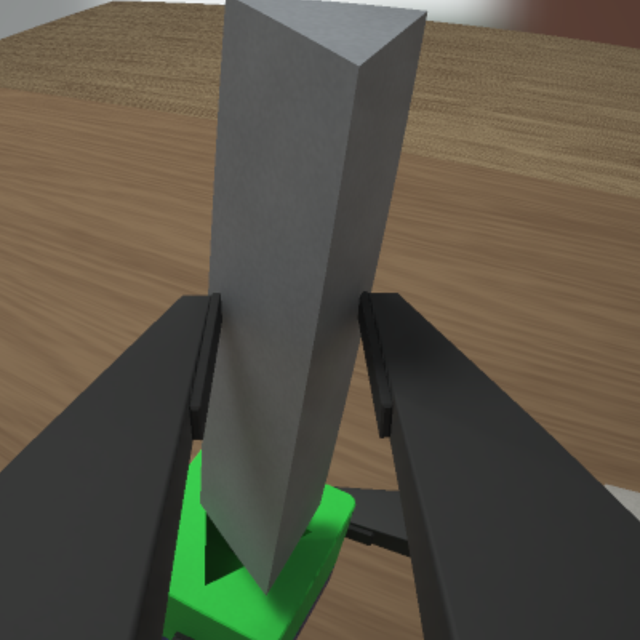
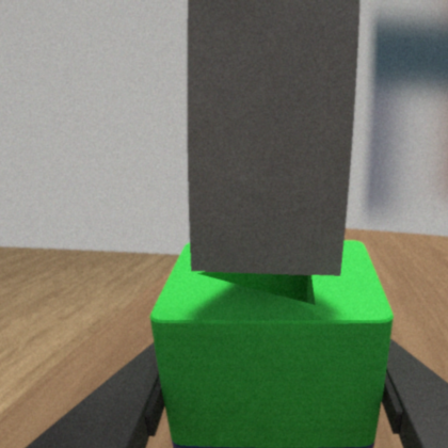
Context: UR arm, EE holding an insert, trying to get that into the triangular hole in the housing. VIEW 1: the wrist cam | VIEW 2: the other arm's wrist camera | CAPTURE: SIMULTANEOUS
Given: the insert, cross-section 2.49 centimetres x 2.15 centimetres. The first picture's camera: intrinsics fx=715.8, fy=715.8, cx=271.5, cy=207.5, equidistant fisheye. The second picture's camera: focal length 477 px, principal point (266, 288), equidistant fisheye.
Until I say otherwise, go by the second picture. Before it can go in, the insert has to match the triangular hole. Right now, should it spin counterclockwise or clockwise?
clockwise
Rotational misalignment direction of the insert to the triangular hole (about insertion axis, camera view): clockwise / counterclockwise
counterclockwise
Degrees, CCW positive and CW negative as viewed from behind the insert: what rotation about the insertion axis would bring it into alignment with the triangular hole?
-31°
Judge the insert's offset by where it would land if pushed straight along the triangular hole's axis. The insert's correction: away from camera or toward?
Away from the camera.
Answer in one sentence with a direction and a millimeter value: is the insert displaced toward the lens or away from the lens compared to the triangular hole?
It is displaced 5.0 mm toward the lens.
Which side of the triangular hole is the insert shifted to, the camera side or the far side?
The camera side, 5.0 mm.
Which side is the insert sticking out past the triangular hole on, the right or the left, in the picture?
left
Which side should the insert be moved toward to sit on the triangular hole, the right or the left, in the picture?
right
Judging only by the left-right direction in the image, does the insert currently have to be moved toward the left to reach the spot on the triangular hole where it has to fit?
No
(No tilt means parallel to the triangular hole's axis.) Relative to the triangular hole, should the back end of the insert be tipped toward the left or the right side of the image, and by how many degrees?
Toward the left side, 3 degrees
